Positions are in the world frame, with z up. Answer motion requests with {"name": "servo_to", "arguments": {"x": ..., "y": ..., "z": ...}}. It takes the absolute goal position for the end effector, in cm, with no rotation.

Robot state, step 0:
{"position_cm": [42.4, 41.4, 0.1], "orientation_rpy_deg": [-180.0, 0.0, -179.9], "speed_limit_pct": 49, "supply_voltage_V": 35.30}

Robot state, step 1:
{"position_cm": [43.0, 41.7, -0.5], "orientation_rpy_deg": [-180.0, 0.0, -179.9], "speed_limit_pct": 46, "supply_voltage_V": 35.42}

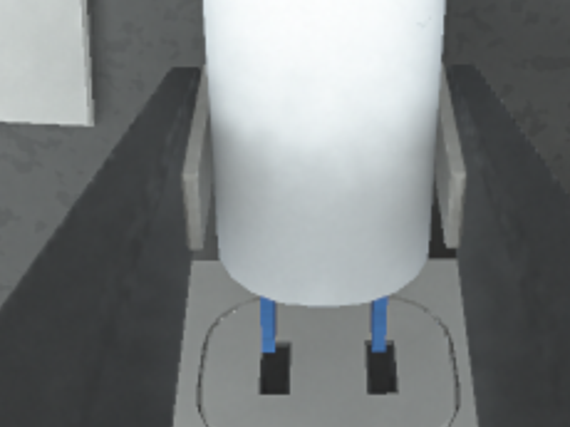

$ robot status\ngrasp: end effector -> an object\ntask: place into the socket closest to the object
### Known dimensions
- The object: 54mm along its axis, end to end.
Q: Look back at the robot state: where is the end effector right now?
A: [43.0, 41.7, -0.5]
